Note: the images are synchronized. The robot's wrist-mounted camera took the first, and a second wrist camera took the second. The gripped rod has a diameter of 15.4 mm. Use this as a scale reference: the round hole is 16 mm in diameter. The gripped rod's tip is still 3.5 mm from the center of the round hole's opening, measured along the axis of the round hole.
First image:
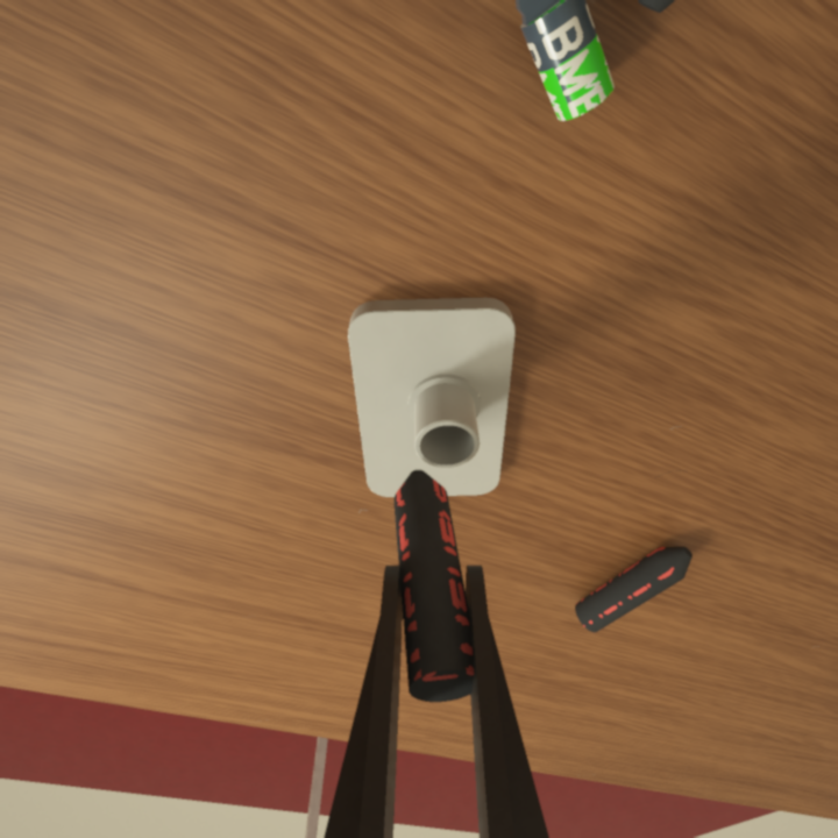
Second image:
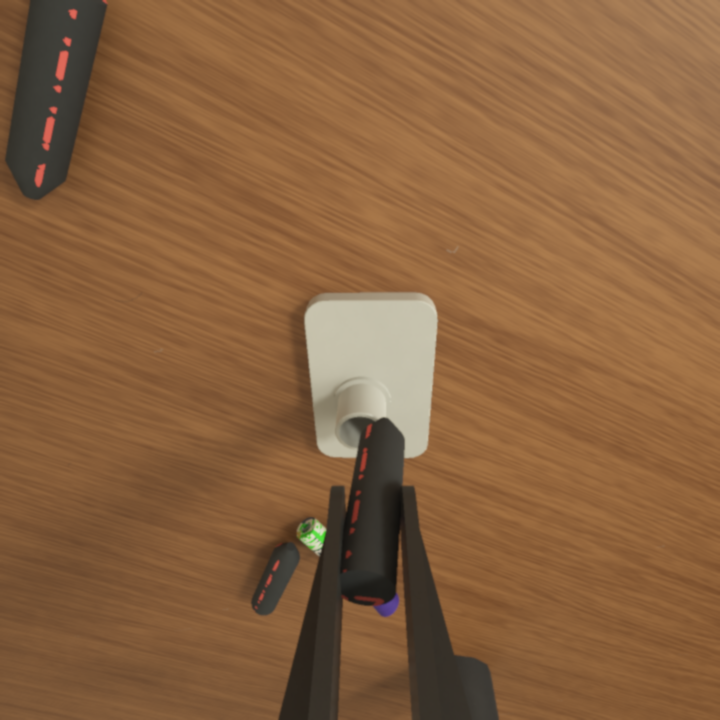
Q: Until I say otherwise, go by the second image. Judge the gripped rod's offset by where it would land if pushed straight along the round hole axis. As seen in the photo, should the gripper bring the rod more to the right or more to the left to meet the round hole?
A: It should bring it more to the left.
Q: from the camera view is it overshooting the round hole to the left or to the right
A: to the right
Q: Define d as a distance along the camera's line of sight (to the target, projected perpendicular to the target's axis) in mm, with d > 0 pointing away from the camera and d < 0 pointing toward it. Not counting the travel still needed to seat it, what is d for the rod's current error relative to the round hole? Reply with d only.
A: -8.5
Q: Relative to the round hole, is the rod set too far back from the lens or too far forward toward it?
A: Too far forward toward the lens, 8.5 mm.
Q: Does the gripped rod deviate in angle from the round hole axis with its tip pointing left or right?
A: Right
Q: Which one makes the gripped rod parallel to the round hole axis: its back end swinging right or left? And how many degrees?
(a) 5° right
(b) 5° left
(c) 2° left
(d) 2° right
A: a
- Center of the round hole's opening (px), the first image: (447, 445)
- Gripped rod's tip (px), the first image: (417, 475)
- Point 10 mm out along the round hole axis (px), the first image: (448, 470)
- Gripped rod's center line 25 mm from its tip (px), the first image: (426, 545)
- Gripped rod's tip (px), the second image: (384, 422)
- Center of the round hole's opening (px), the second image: (360, 433)
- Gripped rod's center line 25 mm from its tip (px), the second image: (378, 476)
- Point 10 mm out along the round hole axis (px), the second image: (359, 452)
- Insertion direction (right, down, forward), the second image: [0.03, -0.55, 0.84]
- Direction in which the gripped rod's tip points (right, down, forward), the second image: [0.12, -0.54, 0.83]
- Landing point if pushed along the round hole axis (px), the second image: (384, 416)
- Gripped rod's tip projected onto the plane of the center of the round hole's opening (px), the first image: (417, 466)
